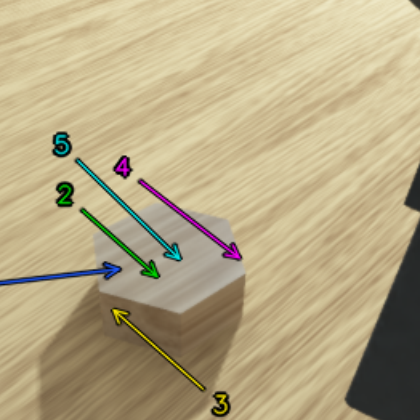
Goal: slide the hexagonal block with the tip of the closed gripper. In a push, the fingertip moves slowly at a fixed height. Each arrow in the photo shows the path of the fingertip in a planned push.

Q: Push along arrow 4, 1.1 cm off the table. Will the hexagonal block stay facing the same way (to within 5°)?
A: No
